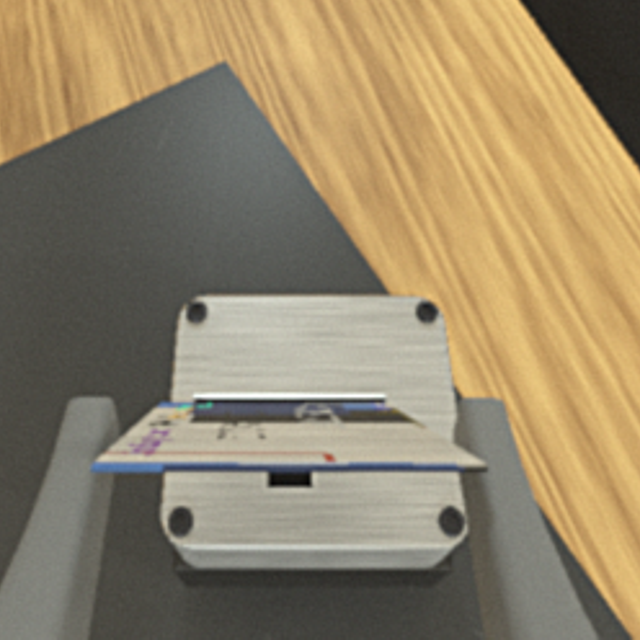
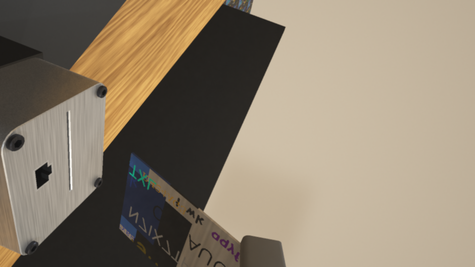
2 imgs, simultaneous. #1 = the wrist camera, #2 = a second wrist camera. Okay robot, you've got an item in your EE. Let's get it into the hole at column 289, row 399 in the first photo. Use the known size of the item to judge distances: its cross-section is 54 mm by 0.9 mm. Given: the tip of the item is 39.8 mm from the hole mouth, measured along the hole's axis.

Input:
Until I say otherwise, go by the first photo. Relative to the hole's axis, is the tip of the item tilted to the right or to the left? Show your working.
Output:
Tip at (275,405)
50 mm back along its center line: (282,433)
If it were straight, that would be at (273,328)
The difference has a component of 10.0 px to the right
At about 5.43 px/mm, that's 10.0 / 5.43 = 1.8 mm
Its rear end leans asin(1.8 / 50) = 2° that way, so its tip points to the left
Answer: left
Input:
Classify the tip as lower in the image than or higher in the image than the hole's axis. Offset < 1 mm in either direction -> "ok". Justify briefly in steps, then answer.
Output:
Tip at (275,405), hole at (289,399)
Gap along the axis ≈ 39.8 mm
Pushed straight in, it lands at (277,446)
Its miss has a component of 47.7 px toward the bottom of the picture
Scale that way ≈ 3.87 px/mm
Offset = 47.7 / 3.87 = 12.3 mm
Answer: lower
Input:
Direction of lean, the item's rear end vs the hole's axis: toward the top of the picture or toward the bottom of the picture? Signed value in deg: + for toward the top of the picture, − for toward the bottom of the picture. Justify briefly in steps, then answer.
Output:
Tip at (275,405)
50 mm back along its center line: (282,433)
If it were straight, that would be at (273,328)
The difference has a component of 99.0 px toward the bottom of the picture
At about 5.72 px/mm, that's 99.0 / 5.72 = 17.3 mm
Its rear end leans asin(17.3 / 50) = 20° that way, so its tip points toward the top of the picture
Answer: -20
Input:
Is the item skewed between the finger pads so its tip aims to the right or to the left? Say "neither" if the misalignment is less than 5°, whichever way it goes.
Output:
neither
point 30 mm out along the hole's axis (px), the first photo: (290,364)
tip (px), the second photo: (125,193)
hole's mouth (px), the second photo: (69,154)
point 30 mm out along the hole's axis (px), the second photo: (120,175)
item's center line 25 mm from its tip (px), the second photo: (161,227)
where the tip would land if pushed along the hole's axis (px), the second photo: (51,163)
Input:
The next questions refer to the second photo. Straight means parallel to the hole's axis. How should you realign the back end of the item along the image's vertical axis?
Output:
Tilt it up
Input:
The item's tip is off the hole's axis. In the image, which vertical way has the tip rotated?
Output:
Up
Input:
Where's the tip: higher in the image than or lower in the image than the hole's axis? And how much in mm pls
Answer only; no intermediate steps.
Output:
7.1 mm lower
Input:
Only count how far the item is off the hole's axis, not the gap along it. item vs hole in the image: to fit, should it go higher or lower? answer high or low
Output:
high
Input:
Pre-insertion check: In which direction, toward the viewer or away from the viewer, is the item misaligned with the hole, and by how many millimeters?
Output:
Toward the viewer, 10.6 mm
